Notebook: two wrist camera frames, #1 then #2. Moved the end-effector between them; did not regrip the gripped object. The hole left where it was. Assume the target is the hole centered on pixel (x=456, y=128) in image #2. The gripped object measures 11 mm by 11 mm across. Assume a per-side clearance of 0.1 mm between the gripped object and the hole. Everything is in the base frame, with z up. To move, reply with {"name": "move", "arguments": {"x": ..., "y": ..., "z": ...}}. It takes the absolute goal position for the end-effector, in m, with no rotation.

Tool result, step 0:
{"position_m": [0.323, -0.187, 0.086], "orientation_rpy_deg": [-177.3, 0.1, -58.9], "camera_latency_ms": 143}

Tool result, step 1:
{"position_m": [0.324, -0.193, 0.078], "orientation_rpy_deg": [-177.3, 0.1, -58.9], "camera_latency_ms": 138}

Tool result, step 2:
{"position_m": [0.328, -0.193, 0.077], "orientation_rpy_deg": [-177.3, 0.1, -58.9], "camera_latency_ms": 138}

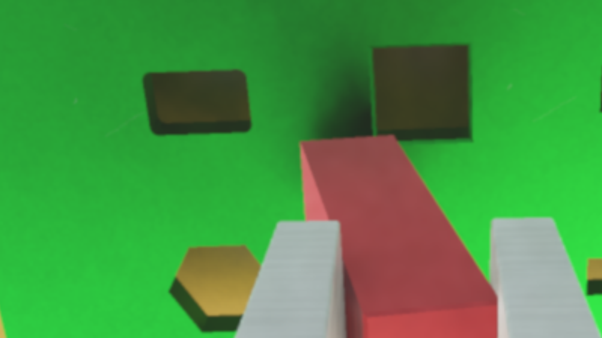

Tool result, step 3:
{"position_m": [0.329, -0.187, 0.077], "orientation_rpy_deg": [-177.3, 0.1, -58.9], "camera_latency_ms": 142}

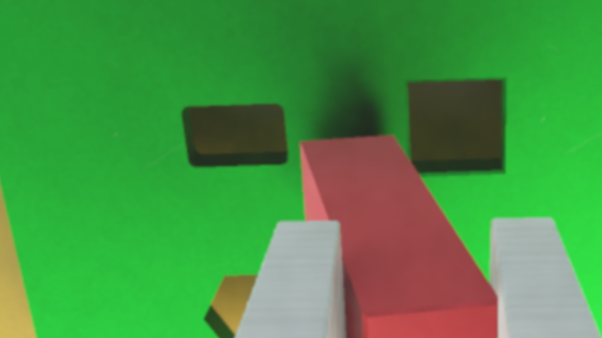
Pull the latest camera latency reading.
142 ms
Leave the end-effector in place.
{"name": "move", "arguments": {"x": 0.329, "y": -0.187, "z": 0.077}}
